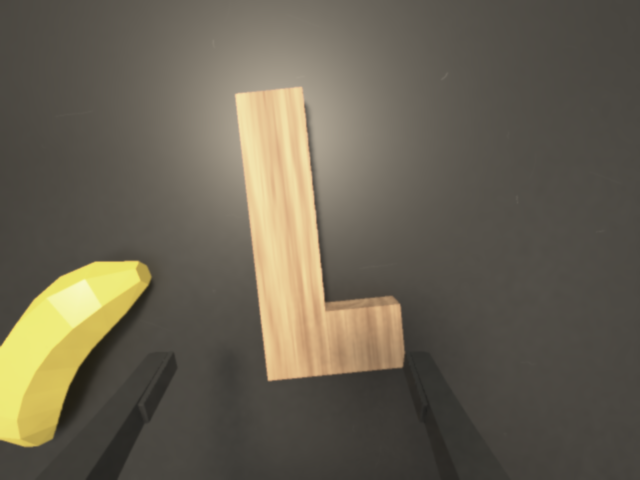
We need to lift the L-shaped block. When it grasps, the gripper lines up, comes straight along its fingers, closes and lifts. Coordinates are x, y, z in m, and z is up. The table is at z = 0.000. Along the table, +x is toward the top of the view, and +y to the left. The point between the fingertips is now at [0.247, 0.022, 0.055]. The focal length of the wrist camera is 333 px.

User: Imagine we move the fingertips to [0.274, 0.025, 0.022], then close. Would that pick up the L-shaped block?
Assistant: No.

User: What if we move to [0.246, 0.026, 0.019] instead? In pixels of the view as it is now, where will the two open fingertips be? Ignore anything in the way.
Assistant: [201, 326] and [372, 325]

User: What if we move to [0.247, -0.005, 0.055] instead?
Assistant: [259, 359] and [486, 358]

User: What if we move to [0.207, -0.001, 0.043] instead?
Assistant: [254, 449] and [454, 449]

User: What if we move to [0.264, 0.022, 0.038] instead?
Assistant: [194, 295] and [392, 295]

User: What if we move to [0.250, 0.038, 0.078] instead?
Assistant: [74, 383] and [363, 382]

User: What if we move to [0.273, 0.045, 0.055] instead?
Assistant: [101, 279] and [331, 279]
